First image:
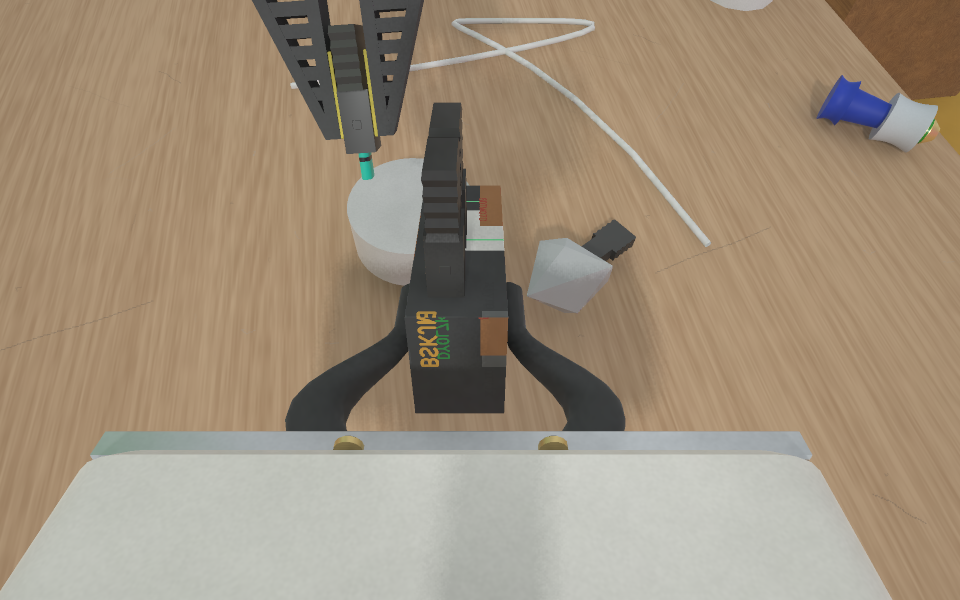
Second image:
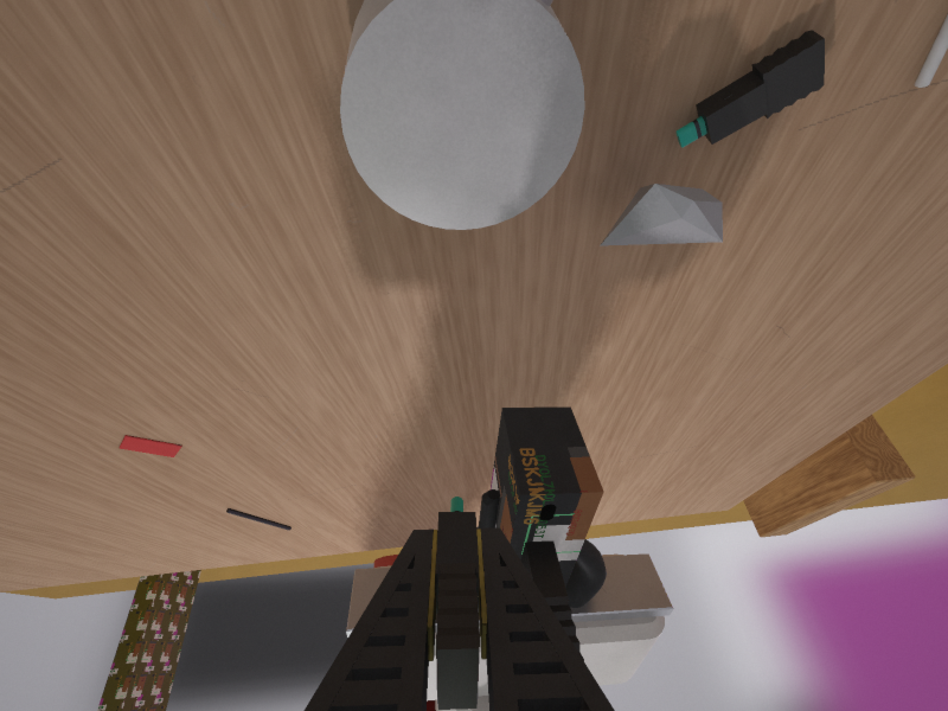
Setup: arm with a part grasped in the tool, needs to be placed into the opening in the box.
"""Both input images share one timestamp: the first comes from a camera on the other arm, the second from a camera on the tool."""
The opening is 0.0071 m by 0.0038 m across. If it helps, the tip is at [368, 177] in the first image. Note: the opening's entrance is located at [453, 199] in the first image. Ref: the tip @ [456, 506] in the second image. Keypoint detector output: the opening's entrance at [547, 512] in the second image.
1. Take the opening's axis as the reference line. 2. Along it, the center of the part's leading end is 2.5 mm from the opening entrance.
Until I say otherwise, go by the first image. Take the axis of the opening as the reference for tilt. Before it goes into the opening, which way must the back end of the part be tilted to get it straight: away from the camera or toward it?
The back end must be tilted 15° toward the camera.

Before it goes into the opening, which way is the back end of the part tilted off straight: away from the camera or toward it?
The back end is tilted 15° away from the camera.

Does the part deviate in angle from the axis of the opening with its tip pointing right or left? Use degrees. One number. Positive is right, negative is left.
+2

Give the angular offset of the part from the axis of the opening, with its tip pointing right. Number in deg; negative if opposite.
+2

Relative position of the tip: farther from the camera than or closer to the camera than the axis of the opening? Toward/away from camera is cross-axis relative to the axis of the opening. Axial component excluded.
farther

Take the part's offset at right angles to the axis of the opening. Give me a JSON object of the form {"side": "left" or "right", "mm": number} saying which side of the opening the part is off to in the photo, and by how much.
{"side": "left", "mm": 22.4}

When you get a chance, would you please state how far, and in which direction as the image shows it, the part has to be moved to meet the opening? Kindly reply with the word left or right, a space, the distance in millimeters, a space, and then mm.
right 22.4 mm
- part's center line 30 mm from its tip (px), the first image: [351, 60]
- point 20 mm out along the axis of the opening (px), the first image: [450, 127]
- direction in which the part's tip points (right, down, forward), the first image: [0.06, 0.91, 0.41]
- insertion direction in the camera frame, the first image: [0.00, 0.77, 0.64]
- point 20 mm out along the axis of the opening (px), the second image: [568, 594]
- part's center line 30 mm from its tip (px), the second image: [457, 629]
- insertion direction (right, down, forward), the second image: [-0.09, -0.59, 0.80]
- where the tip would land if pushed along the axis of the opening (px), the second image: [456, 497]
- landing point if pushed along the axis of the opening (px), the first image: [369, 185]

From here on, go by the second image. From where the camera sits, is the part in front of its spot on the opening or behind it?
in front
